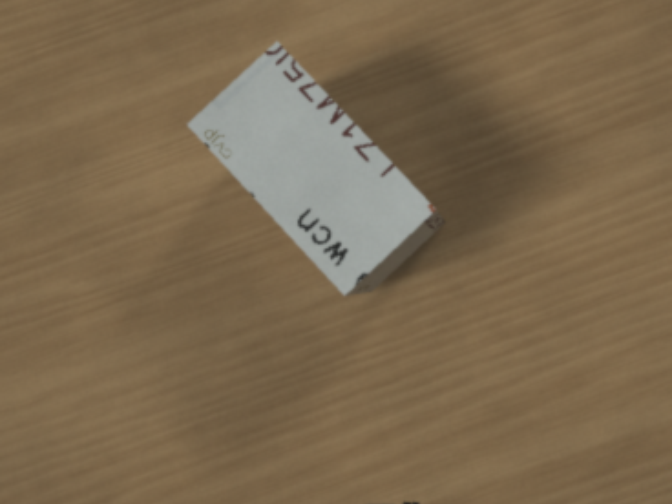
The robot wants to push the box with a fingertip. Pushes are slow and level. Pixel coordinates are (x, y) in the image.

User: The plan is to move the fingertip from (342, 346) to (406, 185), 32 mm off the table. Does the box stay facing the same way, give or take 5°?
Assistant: No
